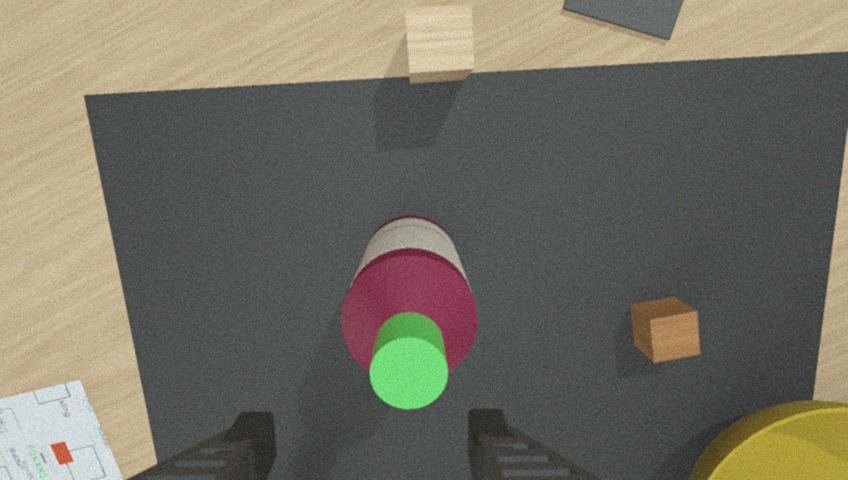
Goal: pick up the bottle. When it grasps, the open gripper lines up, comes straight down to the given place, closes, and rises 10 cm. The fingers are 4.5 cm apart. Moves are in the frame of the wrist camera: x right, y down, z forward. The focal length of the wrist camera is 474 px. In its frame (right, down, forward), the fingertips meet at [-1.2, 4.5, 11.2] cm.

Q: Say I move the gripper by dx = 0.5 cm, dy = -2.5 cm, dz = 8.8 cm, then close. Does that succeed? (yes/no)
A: no

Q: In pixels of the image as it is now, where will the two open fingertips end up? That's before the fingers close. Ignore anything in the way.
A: [353, 288] and [459, 287]

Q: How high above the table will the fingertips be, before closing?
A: 13.1 cm

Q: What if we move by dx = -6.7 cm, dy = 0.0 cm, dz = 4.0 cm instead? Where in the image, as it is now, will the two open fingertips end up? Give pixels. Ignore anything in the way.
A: [104, 383] and [247, 381]

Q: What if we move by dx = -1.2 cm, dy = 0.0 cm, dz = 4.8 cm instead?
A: [284, 375] and [418, 374]

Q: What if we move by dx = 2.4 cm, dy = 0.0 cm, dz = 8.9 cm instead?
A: [399, 347] and [505, 346]
